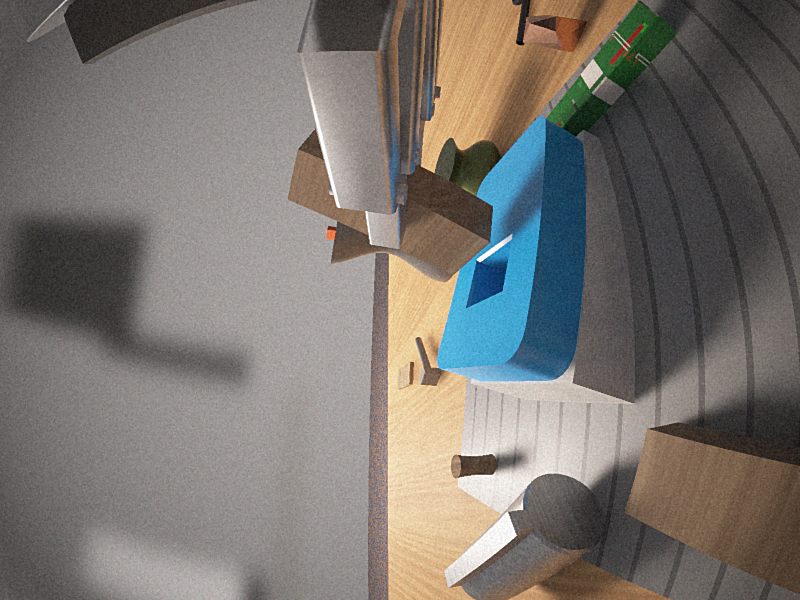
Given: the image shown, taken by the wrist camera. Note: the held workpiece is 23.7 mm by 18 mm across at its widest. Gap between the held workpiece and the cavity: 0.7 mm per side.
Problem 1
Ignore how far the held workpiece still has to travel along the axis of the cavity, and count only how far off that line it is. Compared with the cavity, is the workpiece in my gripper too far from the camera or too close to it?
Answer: It's too far from the camera.

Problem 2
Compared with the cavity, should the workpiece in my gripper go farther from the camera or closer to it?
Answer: It should go closer to the camera.

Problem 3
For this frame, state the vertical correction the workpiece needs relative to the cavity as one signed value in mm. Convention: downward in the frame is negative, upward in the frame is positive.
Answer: -8.4 mm

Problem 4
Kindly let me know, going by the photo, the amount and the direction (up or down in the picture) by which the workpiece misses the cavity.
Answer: Up, 8.4 mm

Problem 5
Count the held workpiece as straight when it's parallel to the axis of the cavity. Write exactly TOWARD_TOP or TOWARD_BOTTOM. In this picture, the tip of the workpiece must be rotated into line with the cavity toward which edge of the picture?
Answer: TOWARD_TOP

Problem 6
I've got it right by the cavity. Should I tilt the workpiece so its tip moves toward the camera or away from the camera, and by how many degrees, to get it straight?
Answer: Tip toward the camera, 3°

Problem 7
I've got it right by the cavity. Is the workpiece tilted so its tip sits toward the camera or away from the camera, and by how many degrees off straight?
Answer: Tip away from the camera, 3°

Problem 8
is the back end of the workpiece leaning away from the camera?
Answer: no

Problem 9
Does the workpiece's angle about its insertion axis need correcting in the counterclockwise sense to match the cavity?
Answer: No.
